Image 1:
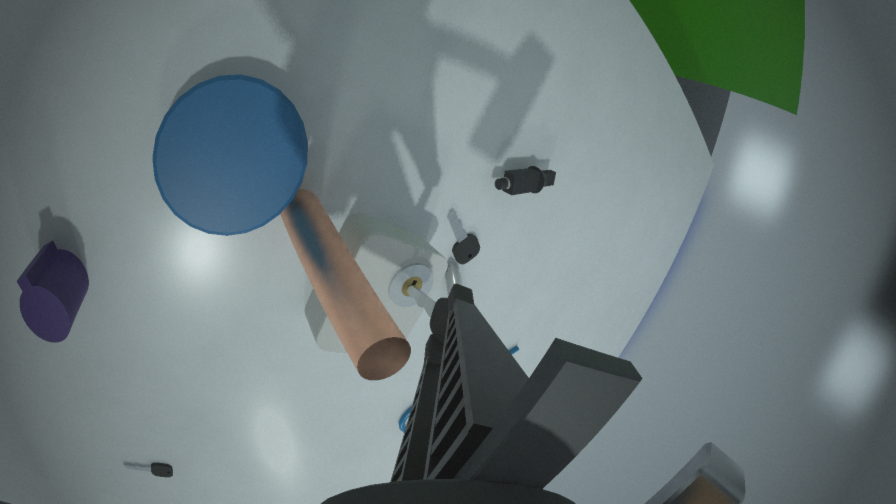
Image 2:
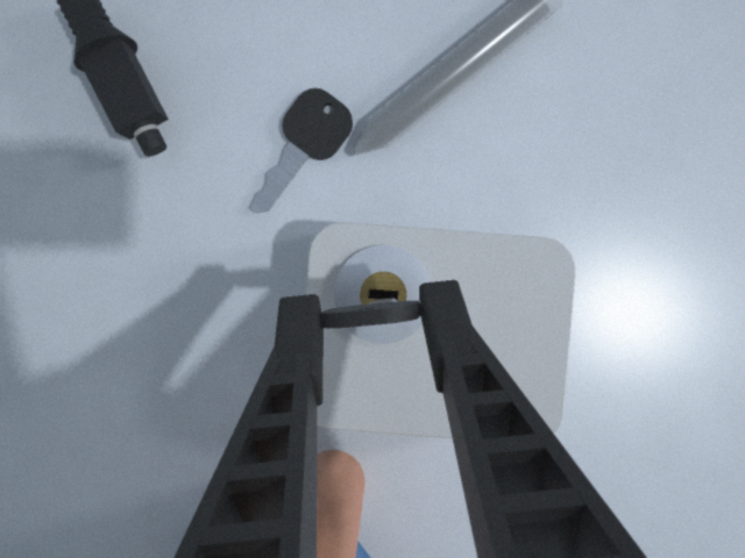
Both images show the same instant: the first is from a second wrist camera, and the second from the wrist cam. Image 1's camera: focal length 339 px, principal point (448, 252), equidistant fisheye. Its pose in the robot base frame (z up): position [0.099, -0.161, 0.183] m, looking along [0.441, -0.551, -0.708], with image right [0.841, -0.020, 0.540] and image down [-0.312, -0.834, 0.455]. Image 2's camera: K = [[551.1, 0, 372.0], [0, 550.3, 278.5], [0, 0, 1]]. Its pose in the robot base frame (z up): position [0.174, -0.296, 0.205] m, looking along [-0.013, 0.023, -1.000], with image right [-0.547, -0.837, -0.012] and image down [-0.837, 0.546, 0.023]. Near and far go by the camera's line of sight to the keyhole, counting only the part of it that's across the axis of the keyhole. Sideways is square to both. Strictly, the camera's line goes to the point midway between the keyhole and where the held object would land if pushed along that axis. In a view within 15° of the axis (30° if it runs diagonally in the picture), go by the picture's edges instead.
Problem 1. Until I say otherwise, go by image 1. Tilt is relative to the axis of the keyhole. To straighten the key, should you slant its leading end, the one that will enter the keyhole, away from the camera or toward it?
toward
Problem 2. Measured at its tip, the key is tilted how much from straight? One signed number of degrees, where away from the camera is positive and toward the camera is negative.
+4°
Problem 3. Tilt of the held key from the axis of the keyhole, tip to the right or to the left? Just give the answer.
Left
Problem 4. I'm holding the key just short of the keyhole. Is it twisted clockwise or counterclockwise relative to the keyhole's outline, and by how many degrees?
Counterclockwise, 10 degrees.
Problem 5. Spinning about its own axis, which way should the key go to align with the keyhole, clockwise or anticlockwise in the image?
It should go clockwise.
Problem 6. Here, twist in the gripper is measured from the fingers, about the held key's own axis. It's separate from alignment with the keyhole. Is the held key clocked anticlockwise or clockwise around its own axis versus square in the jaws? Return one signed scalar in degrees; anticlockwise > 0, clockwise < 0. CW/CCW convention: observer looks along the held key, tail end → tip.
0
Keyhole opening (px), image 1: (412, 286)
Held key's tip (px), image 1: (408, 289)
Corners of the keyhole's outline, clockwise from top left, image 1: (413, 279), (417, 280), (410, 293), (406, 292)
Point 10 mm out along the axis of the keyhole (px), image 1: (420, 295)
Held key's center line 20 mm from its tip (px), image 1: (426, 304)
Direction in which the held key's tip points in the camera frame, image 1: [-0.59, -0.34, 0.73]
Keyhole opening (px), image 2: (383, 294)
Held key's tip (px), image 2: (389, 302)
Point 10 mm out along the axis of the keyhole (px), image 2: (383, 296)
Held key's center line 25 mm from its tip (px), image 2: (379, 308)
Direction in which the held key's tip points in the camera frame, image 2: [0.14, -0.02, 0.99]
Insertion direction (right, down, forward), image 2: [0.01, -0.02, 1.00]
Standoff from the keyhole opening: 1 mm
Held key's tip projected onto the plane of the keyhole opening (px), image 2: (389, 302)
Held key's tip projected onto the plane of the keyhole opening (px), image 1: (407, 288)
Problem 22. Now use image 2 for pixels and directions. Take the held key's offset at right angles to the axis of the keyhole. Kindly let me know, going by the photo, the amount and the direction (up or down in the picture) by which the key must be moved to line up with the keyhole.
Up, 2 mm
